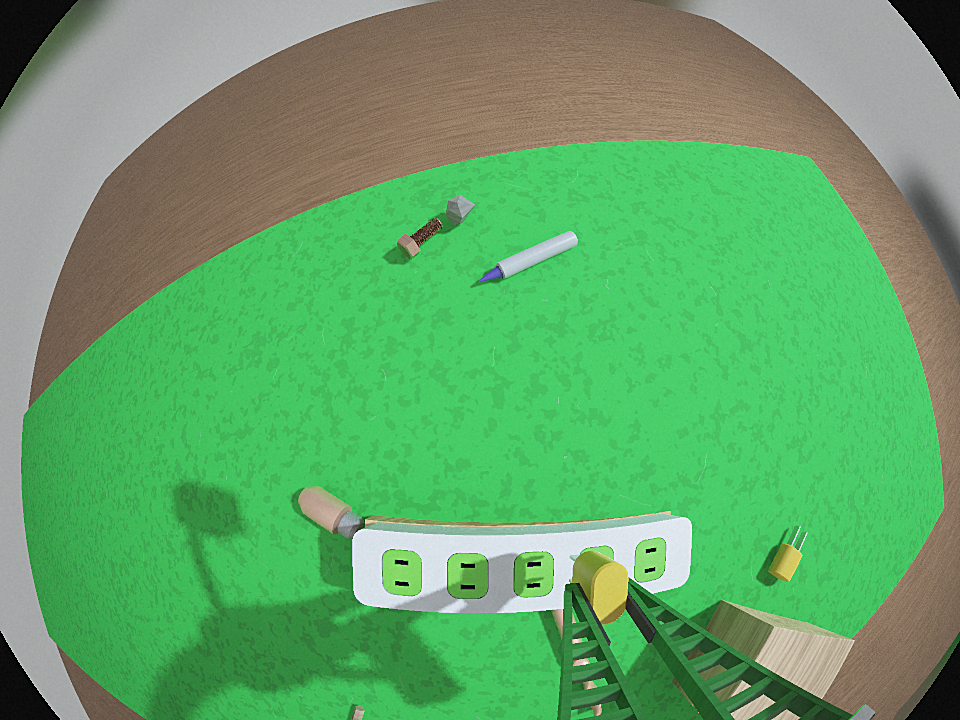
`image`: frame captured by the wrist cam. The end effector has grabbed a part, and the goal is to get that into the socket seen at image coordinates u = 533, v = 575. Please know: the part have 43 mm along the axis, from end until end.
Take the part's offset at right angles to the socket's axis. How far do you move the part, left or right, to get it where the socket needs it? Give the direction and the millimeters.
17.2 mm left

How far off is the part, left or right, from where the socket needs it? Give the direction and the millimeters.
17.2 mm right

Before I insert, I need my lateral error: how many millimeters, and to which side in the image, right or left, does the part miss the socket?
17.2 mm, right

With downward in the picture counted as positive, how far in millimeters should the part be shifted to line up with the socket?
+8.0 mm
